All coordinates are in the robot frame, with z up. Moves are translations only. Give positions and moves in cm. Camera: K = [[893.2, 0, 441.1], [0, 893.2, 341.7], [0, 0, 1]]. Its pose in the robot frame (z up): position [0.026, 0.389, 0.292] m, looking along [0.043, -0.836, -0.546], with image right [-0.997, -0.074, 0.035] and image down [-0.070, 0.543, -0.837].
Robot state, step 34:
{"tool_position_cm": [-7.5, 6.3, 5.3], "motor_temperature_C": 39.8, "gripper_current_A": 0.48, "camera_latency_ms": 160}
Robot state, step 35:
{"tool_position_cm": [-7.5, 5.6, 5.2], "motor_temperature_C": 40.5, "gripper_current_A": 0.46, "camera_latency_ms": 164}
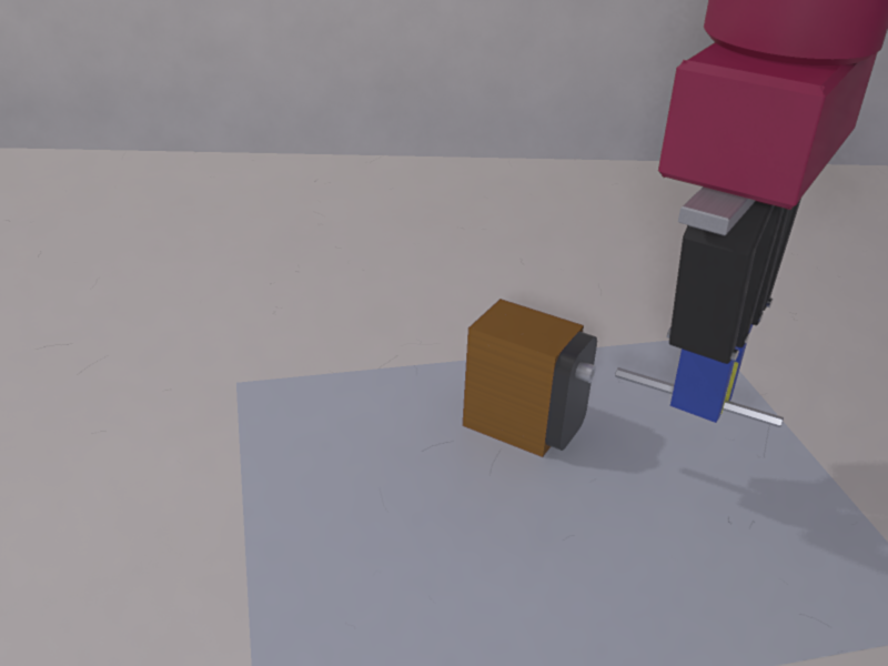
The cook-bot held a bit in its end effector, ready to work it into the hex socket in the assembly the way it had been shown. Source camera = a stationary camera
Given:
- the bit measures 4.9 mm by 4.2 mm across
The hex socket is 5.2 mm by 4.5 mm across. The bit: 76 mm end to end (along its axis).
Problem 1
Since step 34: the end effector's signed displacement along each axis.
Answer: [0.0, -0.7, -0.1]
